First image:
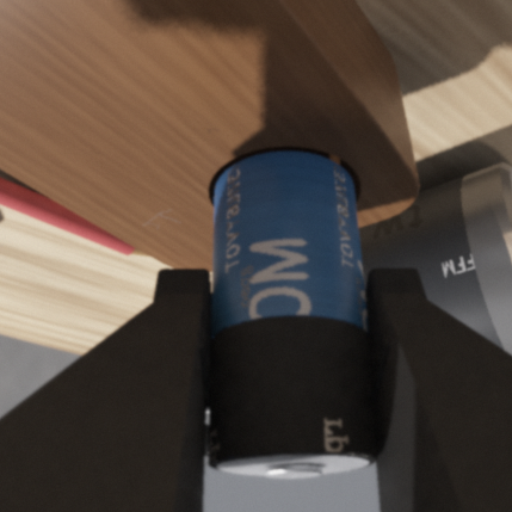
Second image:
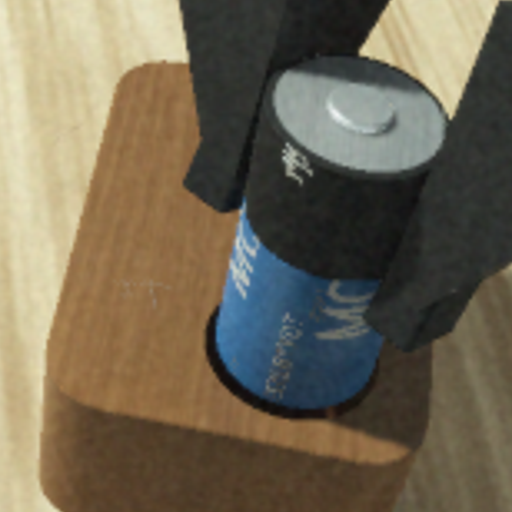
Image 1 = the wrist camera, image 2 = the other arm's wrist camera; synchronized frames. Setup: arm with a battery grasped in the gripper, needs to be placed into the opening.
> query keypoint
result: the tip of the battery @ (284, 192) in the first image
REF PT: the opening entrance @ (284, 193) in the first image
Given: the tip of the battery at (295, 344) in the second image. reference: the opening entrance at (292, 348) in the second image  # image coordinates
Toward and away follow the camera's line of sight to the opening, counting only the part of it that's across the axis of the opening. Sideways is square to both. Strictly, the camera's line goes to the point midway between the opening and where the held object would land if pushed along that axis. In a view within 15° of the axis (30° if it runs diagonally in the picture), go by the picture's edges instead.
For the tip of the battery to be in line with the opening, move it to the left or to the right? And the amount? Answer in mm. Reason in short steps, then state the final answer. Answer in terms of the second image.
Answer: Tip at (295, 344), opening at (292, 348)
Gap along the axis ≈ 0.2 mm
Pushed straight in, it lands at (295, 345)
Its miss has a component of 1.6 px to the right
Scale that way ≈ 6.23 px/mm
Offset = 1.6 / 6.23 = 0.3 mm
Answer: 0.3 mm left
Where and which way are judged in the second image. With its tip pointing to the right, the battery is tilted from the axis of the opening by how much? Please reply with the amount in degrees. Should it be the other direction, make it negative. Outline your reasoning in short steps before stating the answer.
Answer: Tip at (295, 344)
50 mm back along its center line: (359, 111)
If it were straight, that would be at (358, 110)
The difference has a component of 1.2 px to the right
At about 7.49 px/mm, that's 1.2 / 7.49 = 0.2 mm
Its tail end leans asin(0.2 / 50) = 0° that way
Answer: 0
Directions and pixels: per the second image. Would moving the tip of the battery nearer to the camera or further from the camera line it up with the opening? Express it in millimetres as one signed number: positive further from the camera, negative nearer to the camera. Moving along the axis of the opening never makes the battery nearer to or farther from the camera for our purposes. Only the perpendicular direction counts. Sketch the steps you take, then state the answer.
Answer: The second image: tip at (295, 344), opening at (292, 348)
The first image: tip at (284, 192), opening at (284, 193)
Let g be the gap along the axis, d the offset away from the second image's camera, and s the offset to the right in the second image
s ≈ 0.3 mm
In the second image it looks 0.7 mm out along the axis: 0.66 g + 0.75 d = 0.7
In the first image it looks -0.3 mm out along the axis: 0.83 g - 0.51 d - 0.23 s = -0.3
Solving: g = 0.2 mm, d = 0.8 mm
Answer: -0.8
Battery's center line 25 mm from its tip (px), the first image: (288, 317)
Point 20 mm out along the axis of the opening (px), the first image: (288, 290)
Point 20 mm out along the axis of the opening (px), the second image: (316, 264)
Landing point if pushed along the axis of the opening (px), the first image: (284, 191)
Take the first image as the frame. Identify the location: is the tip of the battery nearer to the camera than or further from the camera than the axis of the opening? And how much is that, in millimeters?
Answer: 0.8 mm nearer
